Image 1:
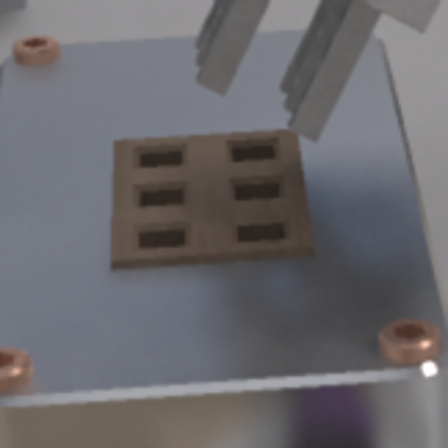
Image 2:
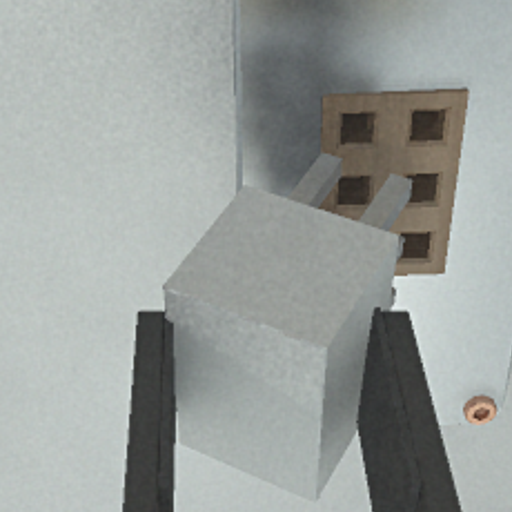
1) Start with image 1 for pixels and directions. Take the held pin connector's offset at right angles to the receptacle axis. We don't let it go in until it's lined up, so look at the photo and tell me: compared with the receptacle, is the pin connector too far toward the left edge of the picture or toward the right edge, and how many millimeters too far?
Toward the right edge, 6.4 mm
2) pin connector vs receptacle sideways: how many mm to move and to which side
6.4 mm, left
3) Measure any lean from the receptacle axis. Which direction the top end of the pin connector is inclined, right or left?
It is inclined to the right.
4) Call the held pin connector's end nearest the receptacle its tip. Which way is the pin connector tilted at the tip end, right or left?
Left
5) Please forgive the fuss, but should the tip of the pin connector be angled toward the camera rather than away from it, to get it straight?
No
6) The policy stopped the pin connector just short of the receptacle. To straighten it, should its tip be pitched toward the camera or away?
Its tip should be pitched away from the camera.
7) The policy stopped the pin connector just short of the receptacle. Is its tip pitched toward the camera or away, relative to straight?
Its tip is pitched toward the camera.
